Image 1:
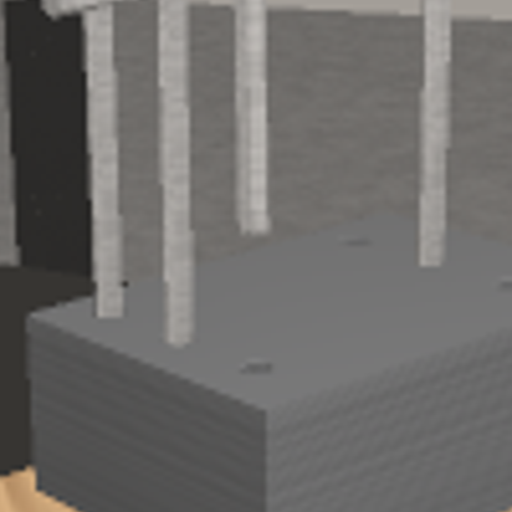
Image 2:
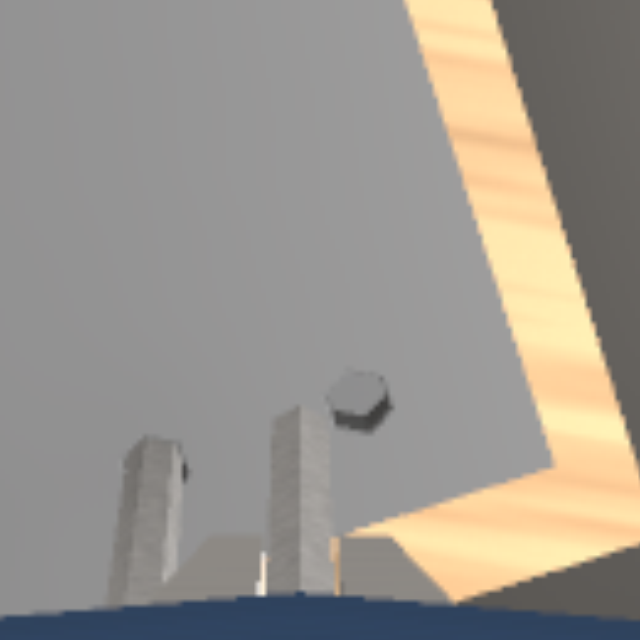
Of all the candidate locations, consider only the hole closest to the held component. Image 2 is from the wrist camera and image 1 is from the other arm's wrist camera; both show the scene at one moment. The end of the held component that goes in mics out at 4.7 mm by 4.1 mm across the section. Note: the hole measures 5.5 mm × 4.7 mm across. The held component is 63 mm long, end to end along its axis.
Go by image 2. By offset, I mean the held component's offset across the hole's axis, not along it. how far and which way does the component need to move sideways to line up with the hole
5 mm right
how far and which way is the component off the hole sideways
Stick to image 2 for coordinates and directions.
5 mm left
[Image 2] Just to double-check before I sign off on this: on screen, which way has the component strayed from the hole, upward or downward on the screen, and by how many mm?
Upward, 2 mm
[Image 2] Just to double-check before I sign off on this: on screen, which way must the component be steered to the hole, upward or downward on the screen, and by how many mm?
Downward, 2 mm
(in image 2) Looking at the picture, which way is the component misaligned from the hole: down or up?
Up
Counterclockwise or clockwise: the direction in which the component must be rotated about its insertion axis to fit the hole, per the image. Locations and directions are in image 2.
counterclockwise
